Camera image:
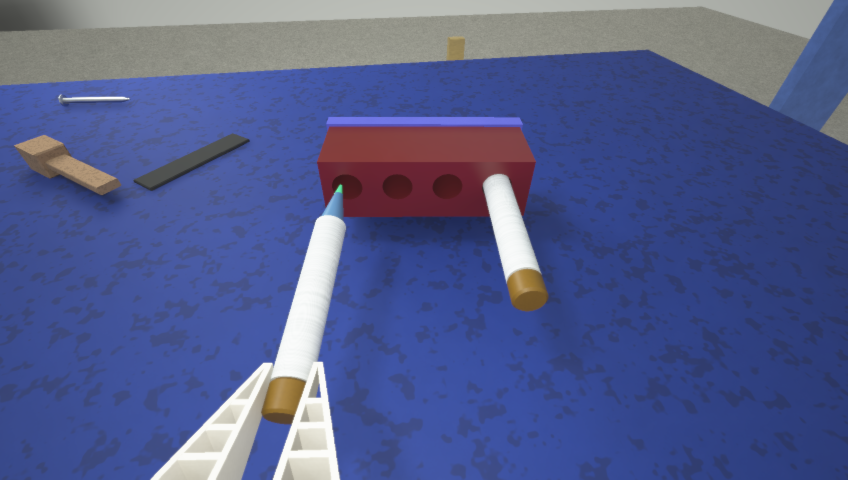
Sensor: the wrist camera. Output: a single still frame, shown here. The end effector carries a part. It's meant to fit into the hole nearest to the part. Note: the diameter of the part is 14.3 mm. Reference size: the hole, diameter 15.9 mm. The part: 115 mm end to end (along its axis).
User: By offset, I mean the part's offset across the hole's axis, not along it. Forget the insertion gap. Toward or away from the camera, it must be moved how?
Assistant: Away from the camera
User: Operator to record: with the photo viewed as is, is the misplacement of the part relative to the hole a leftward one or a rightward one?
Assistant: Leftward
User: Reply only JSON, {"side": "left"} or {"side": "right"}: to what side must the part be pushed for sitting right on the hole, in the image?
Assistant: {"side": "right"}
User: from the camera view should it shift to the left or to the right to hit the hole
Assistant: to the right
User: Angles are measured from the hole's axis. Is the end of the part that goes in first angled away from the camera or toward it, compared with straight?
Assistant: toward
